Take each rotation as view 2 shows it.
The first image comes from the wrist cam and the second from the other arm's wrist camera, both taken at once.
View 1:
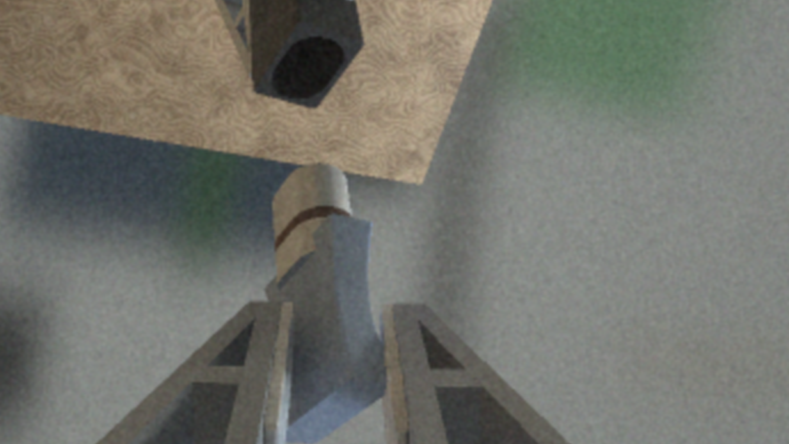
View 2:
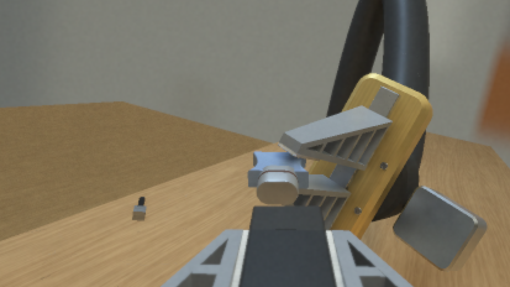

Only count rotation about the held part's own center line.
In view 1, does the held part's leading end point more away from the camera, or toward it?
away
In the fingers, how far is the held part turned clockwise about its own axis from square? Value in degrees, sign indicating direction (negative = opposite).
-28
